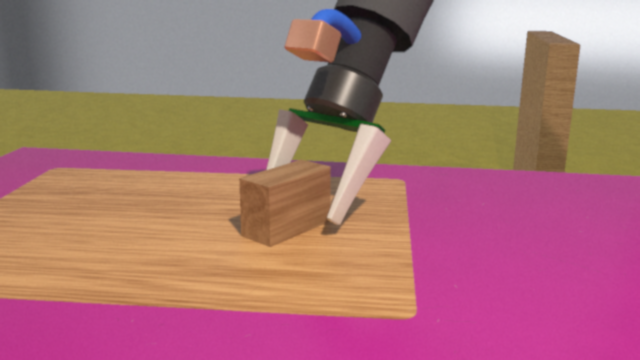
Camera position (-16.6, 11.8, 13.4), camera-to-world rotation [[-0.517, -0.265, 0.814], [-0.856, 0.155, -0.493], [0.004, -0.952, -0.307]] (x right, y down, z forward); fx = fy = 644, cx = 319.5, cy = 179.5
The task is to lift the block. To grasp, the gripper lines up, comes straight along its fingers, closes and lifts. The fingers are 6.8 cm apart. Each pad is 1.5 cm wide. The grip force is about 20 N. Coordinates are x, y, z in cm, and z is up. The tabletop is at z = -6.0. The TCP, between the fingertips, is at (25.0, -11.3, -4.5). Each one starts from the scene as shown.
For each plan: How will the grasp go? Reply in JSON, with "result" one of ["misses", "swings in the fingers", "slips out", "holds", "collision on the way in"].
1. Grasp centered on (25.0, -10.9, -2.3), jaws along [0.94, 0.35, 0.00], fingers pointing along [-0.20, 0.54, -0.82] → {"result": "holds"}
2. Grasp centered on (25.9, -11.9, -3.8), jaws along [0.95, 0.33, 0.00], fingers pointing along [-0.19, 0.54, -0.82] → {"result": "holds"}
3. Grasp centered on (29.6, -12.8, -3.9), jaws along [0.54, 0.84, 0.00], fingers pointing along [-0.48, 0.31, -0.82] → {"result": "misses"}
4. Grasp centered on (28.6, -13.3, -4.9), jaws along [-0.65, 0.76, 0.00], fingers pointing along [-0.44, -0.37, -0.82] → {"result": "collision on the way in"}
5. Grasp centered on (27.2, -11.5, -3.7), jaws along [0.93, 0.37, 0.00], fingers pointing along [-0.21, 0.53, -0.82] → {"result": "holds"}
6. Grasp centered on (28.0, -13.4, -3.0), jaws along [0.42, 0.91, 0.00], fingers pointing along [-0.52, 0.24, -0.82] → {"result": "slips out"}
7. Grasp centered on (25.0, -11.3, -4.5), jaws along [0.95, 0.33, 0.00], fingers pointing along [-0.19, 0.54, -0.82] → {"result": "holds"}
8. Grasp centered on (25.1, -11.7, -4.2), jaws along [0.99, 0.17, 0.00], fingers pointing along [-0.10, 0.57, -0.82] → {"result": "holds"}
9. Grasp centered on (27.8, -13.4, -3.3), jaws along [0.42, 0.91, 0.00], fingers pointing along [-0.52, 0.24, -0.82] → {"result": "slips out"}
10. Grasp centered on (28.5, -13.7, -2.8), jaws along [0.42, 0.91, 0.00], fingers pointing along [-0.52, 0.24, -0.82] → {"result": "misses"}
